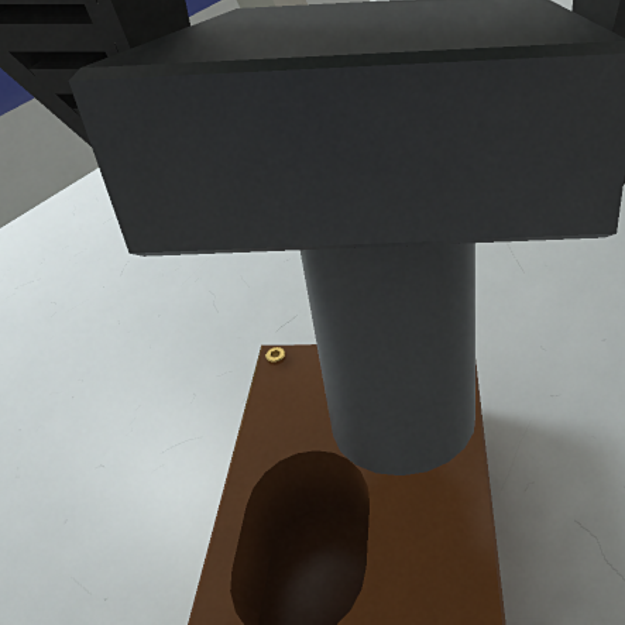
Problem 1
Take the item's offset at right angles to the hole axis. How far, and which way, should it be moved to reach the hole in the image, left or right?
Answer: 25.0 mm left
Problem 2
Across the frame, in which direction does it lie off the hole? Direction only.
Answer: right
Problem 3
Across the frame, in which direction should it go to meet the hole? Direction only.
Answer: left
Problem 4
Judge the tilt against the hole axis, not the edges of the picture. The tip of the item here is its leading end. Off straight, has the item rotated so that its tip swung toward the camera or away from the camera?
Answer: Toward the camera
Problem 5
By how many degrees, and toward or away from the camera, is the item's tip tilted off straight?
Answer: 11 degrees, toward the camera.
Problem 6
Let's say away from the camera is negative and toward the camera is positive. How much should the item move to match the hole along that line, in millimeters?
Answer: +9.3 mm
